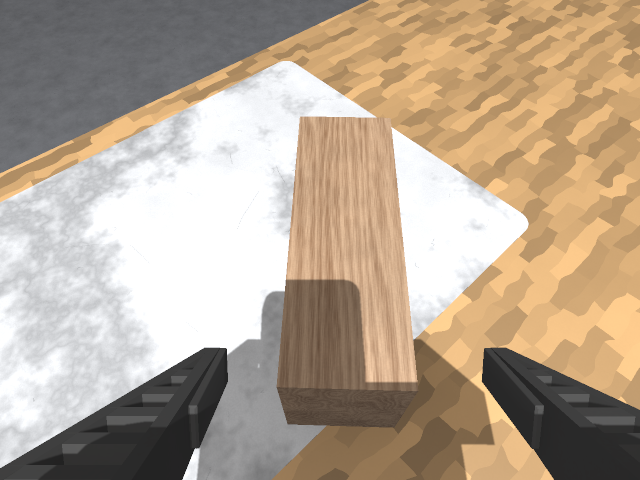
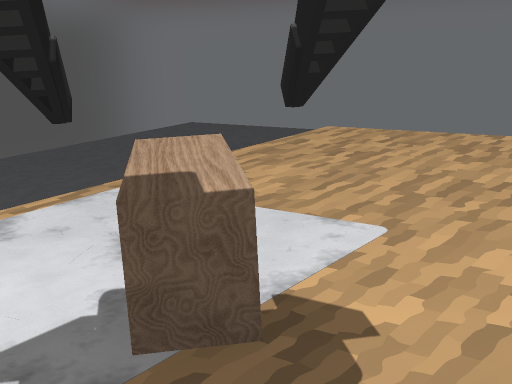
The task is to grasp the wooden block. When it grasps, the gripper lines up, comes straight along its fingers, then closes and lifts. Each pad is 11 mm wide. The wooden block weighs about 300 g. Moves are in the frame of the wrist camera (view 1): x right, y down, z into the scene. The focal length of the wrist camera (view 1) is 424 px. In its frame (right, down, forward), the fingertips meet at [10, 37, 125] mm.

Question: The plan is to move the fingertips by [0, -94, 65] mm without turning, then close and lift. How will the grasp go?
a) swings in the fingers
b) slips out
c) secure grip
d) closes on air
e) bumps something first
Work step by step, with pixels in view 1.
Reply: Open fingertips: [259, 111] and [426, 111]
Their height above the table: 98 mm
Way in: clear.
Between the pads: nothing. They close 45 mm to the side of it.
Answer: d
